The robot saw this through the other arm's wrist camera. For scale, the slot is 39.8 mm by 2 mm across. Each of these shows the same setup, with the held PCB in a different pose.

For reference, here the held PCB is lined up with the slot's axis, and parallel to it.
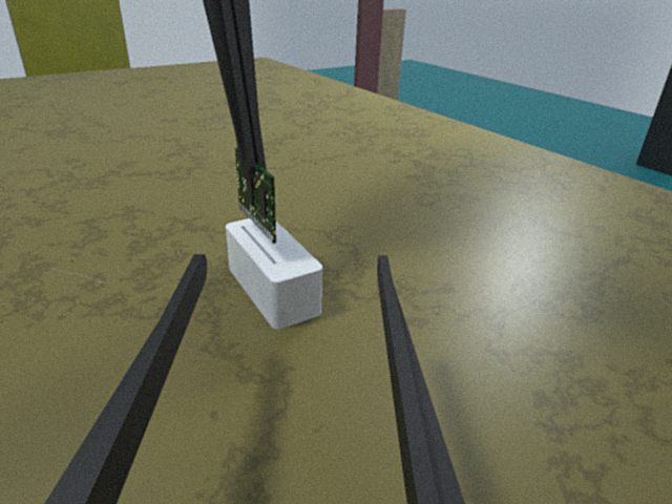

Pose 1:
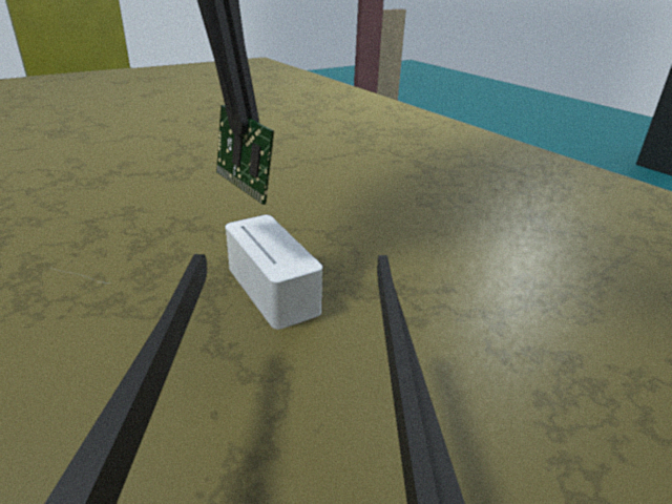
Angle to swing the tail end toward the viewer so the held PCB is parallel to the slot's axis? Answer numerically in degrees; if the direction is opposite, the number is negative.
+3
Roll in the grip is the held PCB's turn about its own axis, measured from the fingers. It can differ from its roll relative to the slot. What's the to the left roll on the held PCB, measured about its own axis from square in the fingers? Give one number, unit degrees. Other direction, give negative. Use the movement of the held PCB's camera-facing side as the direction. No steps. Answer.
0
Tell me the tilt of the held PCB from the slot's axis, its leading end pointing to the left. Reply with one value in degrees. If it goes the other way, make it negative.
+8
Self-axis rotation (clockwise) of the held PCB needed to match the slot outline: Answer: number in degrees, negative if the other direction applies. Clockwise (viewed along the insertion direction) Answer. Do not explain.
+9

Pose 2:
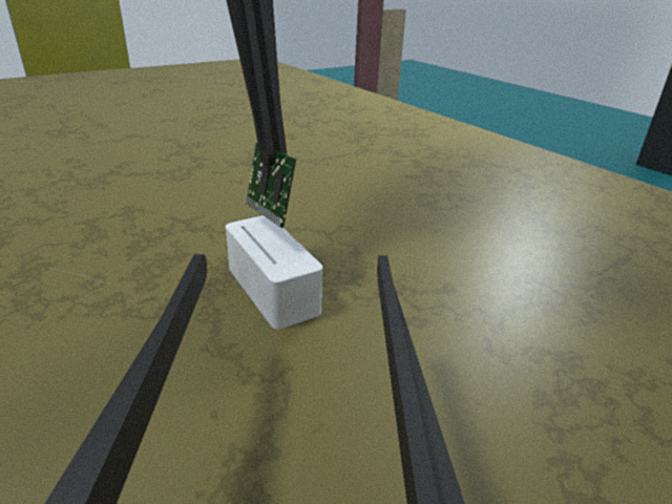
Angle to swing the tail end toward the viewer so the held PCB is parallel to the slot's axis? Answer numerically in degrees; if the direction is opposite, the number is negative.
+13
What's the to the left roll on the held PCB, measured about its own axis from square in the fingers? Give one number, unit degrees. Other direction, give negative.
-1
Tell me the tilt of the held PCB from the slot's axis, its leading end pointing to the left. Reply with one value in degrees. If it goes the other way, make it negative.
+12
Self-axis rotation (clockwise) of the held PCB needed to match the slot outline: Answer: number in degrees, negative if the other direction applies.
0

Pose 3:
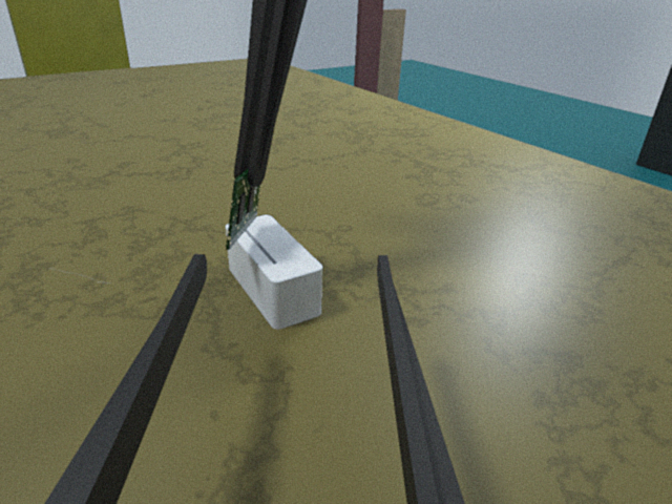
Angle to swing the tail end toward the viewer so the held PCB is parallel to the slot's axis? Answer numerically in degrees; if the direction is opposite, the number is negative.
+4
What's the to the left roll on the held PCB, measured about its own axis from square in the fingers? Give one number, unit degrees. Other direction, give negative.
-13
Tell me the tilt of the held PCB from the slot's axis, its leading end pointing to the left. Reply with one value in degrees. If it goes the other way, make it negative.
+11
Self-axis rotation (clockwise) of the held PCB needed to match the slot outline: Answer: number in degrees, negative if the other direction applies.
-40

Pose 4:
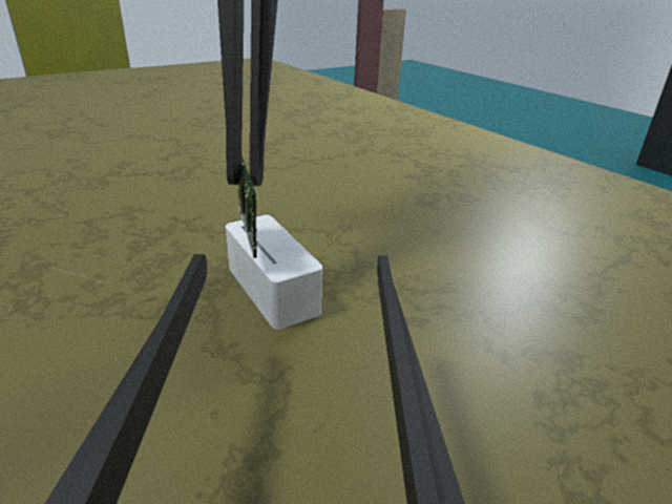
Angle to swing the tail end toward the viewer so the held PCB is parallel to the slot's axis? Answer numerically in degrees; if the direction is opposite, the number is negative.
-6
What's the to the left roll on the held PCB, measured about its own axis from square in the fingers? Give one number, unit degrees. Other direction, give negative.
-26
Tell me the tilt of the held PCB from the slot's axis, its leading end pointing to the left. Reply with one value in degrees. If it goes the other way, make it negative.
+2
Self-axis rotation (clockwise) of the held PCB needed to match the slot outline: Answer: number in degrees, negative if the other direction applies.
-13

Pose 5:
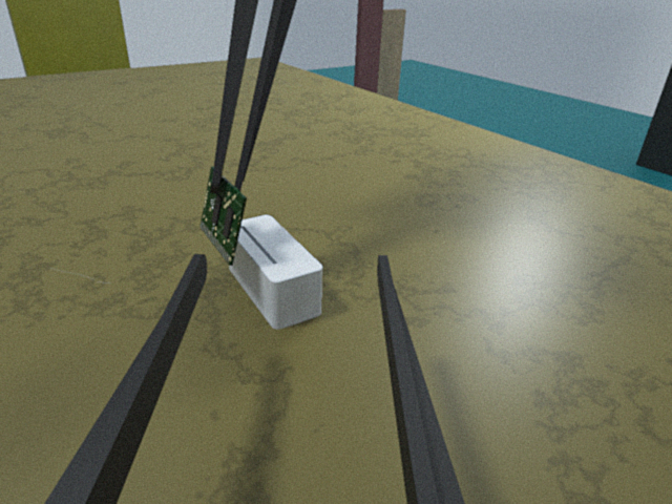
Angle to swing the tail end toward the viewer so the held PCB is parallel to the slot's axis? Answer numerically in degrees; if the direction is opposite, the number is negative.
+6
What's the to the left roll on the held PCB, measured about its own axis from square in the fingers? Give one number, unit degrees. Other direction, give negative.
-26
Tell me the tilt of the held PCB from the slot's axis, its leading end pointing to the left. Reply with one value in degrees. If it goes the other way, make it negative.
+15
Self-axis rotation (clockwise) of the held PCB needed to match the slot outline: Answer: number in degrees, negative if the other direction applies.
0

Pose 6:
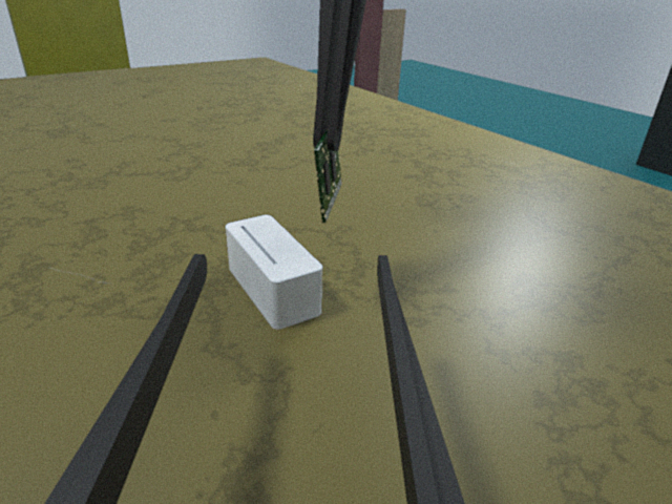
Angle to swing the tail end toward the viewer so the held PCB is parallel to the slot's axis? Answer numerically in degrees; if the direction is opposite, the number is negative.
+1
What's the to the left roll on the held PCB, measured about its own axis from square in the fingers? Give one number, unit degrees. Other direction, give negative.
-7
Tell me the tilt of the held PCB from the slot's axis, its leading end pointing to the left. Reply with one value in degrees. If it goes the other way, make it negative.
-7
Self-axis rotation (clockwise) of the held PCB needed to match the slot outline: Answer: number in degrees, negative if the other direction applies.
-41

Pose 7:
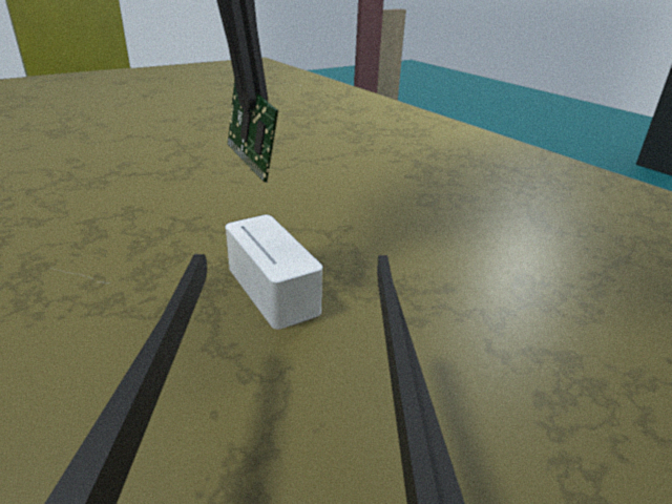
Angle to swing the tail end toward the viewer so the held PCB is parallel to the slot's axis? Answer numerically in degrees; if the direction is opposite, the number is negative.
-3
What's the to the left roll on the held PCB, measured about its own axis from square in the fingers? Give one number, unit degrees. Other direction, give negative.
+3
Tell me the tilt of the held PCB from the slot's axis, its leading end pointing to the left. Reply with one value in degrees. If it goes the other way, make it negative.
+10
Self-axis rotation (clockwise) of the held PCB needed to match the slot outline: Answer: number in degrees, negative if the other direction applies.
+2
